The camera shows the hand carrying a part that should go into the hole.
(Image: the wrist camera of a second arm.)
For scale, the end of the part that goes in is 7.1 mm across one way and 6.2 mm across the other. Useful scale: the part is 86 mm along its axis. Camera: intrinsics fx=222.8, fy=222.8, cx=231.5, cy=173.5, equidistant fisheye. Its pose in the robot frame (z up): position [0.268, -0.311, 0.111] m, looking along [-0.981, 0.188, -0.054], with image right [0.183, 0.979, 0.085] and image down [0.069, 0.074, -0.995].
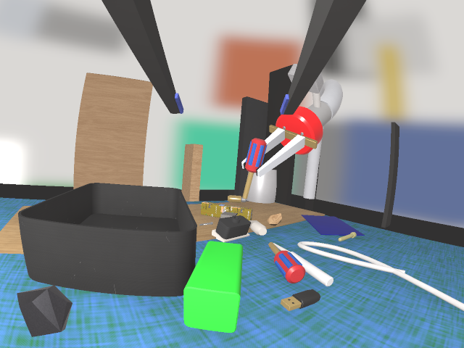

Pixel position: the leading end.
(244, 198)

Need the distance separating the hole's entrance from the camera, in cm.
33.1 cm

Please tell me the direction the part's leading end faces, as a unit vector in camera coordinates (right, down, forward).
[-0.21, 0.92, 0.32]

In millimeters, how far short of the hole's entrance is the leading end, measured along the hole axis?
34.2 mm

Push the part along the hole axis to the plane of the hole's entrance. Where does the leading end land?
(237, 218)

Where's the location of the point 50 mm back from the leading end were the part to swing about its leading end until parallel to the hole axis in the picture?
(255, 165)

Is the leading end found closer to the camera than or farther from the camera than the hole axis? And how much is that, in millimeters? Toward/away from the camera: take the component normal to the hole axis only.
Hard to tell from this view: somewhere between 9.0 mm closer and 6.0 mm farther. A closer look or another angle would help.

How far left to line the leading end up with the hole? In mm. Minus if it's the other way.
2.0

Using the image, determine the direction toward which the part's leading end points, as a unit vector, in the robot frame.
[-0.29, -0.08, -0.95]

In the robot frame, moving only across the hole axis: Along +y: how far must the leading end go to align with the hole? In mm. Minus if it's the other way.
-1.6

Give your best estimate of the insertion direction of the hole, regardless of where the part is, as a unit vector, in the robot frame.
[-0.25, -0.16, -0.96]

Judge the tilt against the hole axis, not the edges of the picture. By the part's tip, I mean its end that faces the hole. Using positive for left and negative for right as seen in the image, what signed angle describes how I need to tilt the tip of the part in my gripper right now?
4°

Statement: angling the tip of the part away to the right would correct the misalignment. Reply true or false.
false

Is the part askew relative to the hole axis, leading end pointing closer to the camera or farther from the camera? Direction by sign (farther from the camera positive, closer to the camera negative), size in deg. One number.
4

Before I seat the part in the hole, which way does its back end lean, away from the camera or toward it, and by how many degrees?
Toward the camera, by 4 degrees.
